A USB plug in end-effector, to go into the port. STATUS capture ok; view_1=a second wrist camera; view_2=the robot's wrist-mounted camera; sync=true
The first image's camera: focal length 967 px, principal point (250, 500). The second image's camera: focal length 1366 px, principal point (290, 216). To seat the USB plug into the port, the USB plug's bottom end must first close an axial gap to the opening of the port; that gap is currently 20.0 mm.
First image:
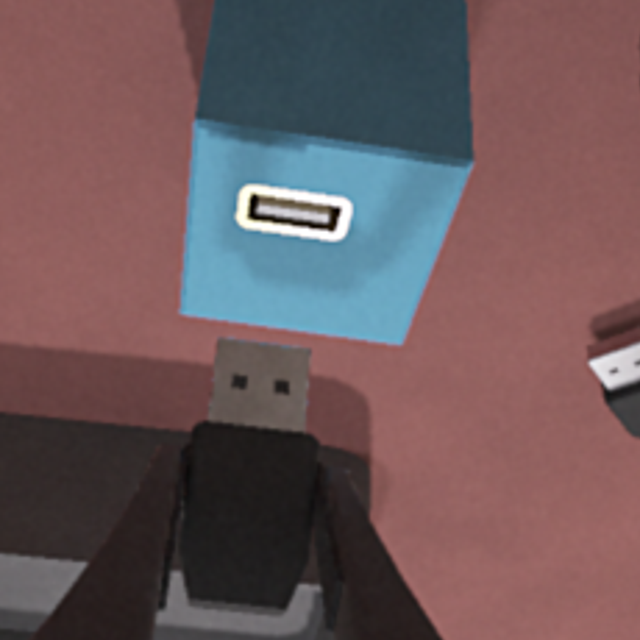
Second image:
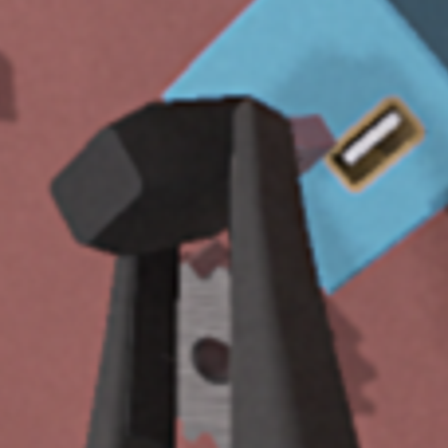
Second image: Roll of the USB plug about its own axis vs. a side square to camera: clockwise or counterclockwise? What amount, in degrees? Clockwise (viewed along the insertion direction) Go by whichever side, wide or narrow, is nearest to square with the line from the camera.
Counterclockwise, 27.8°
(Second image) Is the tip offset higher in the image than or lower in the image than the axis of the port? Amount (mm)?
Higher, 5 mm
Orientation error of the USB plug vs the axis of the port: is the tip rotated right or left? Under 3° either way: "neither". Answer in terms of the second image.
Right
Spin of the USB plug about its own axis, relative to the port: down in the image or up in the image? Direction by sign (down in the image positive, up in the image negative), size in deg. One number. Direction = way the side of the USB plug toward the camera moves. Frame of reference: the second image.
0.0
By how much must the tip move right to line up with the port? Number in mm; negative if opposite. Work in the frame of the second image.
2
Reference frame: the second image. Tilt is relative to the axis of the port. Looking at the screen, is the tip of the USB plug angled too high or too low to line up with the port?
Too low
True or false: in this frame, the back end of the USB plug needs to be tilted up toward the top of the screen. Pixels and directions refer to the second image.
False
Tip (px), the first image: (263, 348)
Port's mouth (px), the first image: (293, 213)
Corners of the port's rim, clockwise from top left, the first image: (249, 191), (344, 205), (336, 234), (244, 220)
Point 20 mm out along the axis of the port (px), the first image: (284, 328)
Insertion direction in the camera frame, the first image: [0.08, -0.86, 0.50]
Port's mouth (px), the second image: (373, 145)
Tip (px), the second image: (297, 157)
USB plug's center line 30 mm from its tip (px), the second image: (118, 183)
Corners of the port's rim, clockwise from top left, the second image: (328, 157), (393, 101), (420, 132), (354, 187)
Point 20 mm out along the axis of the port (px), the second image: (310, 196)
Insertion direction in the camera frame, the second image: [0.42, -0.35, 0.84]
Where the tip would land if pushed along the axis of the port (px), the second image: (362, 109)
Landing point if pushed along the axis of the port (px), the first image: (274, 234)
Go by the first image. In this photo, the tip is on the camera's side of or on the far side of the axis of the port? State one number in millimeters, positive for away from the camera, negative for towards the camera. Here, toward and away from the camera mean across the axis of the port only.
4
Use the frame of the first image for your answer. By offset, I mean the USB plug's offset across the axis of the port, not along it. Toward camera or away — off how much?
4 mm away from the camera.
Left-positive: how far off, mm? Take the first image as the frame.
2 mm
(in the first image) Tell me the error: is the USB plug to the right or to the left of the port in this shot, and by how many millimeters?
To the left, 2 millimeters
